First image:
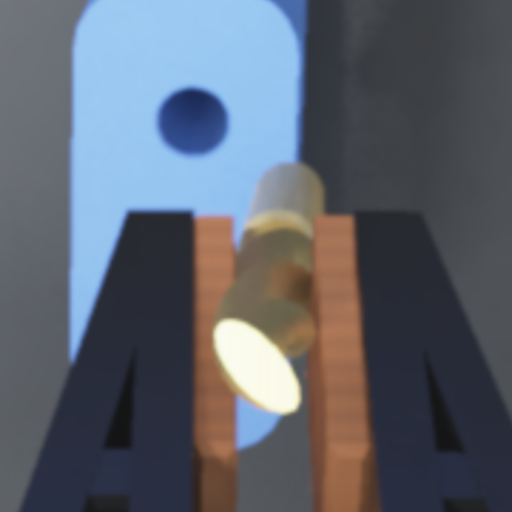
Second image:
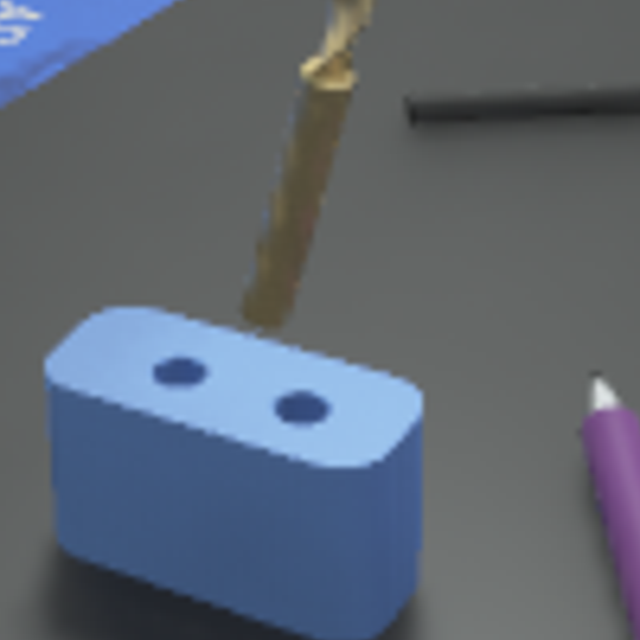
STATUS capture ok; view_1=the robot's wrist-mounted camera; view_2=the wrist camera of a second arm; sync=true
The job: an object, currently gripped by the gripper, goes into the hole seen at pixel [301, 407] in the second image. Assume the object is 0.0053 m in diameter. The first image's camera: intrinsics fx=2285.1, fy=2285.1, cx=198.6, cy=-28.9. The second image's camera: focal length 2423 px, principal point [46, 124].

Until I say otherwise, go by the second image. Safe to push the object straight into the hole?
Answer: Not yet. Swing the object's tail end 12° left and 7° farther from the camera, pivoting on its leading end. Move the object 0.39 cm right and 0.78 cm farther from the camera. Then push it straight in.
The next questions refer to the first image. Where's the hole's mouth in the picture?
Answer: [193, 122]
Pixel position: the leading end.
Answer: [289, 194]
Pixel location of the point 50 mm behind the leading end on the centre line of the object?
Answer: [269, 300]
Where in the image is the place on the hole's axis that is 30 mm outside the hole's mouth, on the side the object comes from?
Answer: [160, 258]
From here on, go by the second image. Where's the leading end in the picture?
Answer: [264, 317]
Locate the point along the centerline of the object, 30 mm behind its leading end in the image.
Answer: [327, 78]
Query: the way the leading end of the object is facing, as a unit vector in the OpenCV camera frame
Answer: [-0.15, 0.81, 0.57]
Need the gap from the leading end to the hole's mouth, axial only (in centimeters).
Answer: 1.64 cm
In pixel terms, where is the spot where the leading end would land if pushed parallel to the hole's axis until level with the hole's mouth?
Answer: [266, 449]
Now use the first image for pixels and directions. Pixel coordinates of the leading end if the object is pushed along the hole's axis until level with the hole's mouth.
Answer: [296, 125]
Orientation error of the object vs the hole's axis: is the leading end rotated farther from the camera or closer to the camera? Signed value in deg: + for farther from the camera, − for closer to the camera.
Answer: 14
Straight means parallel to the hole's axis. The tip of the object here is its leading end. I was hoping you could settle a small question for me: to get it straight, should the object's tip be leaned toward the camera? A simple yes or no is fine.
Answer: Yes
